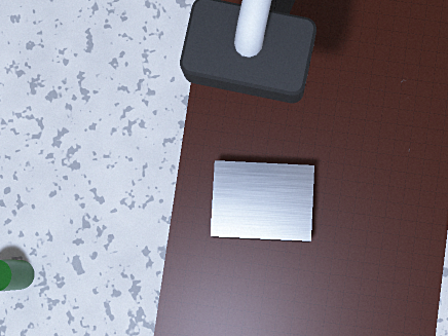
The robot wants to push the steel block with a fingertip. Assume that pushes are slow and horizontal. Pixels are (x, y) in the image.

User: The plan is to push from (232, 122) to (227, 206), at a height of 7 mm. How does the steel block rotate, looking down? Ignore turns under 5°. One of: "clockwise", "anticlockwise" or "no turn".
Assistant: anticlockwise
